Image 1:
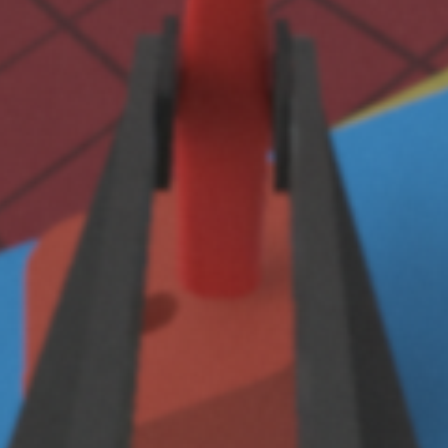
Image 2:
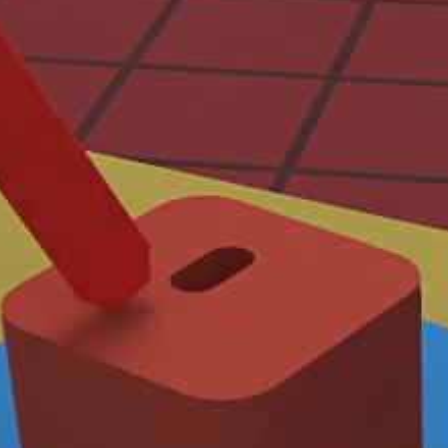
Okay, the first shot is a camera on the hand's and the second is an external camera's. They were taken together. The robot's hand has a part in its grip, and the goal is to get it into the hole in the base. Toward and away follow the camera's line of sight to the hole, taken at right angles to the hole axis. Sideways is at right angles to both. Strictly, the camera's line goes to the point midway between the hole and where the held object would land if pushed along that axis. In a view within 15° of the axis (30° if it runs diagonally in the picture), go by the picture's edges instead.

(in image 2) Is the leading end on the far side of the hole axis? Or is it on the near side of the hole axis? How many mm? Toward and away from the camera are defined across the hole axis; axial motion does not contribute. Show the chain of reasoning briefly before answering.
Image 2: leading end at (129, 293), hole at (212, 268)
Image 1: leading end at (219, 289), hole at (135, 318)
Let g be the gap along the axis, d the offset away from image 2's camera, and s the offset to the right in image 2
s ≈ -11.5 mm
In image 2 it looks -2.5 mm out along the axis: 0.88 g + 0.48 d + 0.01 s = -2.5
In image 1 it looks 12.9 mm across the axis (right is positive): -0.89 d - 0.45 s = 12.9
Solving: g = 2.0 mm, d = -8.7 mm
=> 8.7 mm to the near side

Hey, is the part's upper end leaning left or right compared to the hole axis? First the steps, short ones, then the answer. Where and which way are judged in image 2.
Leading end at (129, 293)
20 mm back along its center line: (46, 176)
If it were straight, that would be at (115, 158)
The difference has a component of 71.1 px left
At about 7.79 px/mm, that's 71.1 / 7.79 = 9.1 mm
Its upper end leans asin(9.1 / 20) = 27° that way, so its leading end points right
=> left

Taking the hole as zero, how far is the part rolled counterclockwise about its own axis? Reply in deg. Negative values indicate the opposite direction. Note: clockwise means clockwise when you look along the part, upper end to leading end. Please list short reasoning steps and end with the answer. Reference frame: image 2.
Across its leading end, its midline runs from (110, 311) to (148, 275)
Matched to the hole, that would run from (113, 311) to (145, 275)
So it's rolled about 11° clockwise
=> -11

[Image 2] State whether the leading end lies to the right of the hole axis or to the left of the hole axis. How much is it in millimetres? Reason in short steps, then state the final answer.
Leading end at (129, 293), hole at (212, 268)
Gap along the axis ≈ 2.0 mm
Pushed straight in, it lands at (131, 306)
Its miss has a component of 84.4 px left
Scale that way ≈ 7.32 px/mm
Offset = 84.4 / 7.32 = 11.5 mm
=> 11.5 mm left
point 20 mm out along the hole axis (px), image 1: (87, 226)
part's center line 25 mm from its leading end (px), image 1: (221, 209)
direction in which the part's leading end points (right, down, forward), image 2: [0.46, 0.72, 0.52]
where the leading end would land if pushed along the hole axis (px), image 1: (223, 298)

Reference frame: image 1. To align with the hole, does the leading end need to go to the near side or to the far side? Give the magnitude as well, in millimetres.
5.9 mm to the far side

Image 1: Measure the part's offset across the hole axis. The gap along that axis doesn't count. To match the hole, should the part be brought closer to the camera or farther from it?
Farther

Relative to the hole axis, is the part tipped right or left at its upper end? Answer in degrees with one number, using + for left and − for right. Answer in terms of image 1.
-11

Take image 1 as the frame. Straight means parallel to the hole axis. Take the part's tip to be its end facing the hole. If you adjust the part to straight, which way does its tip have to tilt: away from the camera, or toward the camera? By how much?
Toward the camera, 25 degrees

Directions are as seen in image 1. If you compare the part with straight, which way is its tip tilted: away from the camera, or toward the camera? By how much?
Away from the camera, 25 degrees
